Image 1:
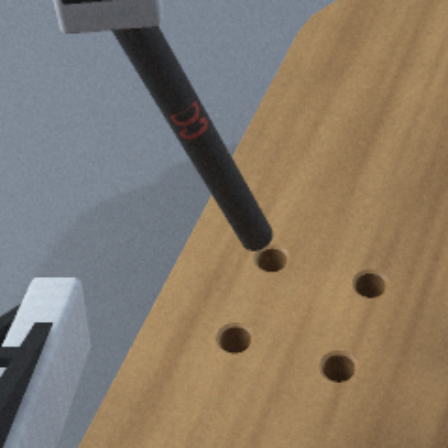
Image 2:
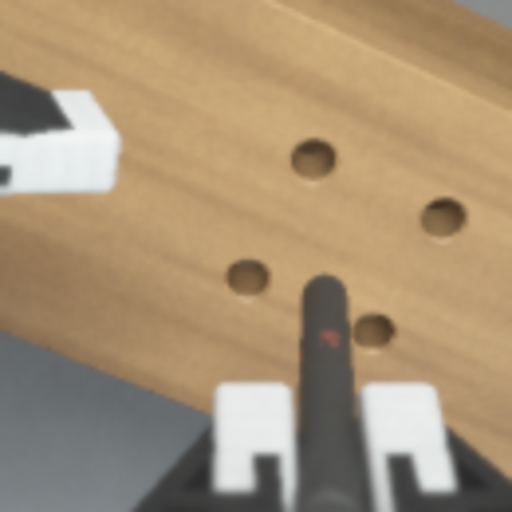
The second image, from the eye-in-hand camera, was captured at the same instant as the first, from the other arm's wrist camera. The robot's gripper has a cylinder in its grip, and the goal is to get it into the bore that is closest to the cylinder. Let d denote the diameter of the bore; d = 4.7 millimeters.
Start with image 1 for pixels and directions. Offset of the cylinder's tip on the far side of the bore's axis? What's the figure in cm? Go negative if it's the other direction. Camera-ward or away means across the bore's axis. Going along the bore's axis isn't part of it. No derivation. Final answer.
0.04
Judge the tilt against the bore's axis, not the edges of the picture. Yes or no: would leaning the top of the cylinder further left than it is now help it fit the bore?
no
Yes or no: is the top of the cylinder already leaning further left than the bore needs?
yes
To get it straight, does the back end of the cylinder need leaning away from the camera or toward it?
Away from the camera
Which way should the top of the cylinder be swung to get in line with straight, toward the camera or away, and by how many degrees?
Away from the camera, 4°
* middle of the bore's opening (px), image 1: [235, 338]
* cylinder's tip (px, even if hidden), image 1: [258, 238]
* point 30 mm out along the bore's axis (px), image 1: [221, 198]
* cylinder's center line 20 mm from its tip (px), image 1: [202, 143]
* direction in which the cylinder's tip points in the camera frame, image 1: [0.28, 0.52, 0.81]
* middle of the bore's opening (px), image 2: [313, 162]
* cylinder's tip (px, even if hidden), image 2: [324, 295]
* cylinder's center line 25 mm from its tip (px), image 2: [325, 360]
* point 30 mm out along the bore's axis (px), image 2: [328, 301]
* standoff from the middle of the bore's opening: 2.12 cm
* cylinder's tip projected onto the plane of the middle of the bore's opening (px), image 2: [314, 198]
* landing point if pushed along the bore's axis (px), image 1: [264, 333]
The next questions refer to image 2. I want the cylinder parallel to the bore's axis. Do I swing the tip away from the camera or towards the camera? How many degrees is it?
17 degrees towards
